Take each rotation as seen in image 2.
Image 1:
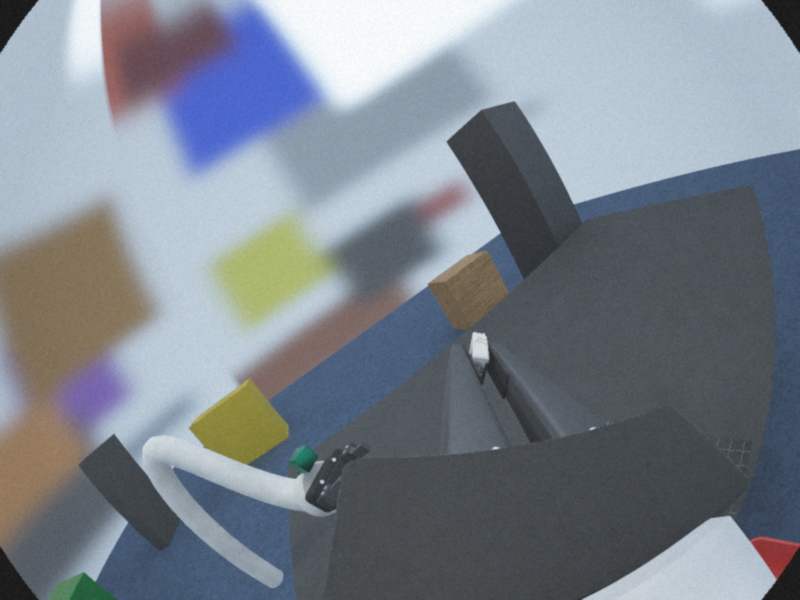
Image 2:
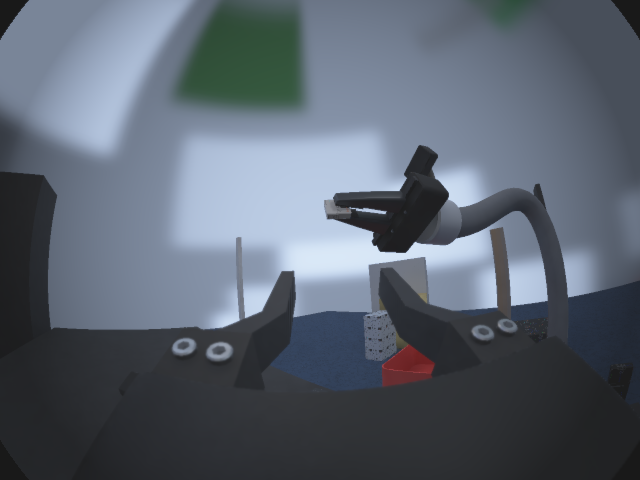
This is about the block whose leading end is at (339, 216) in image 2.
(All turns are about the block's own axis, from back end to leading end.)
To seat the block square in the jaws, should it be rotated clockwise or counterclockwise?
Clockwise
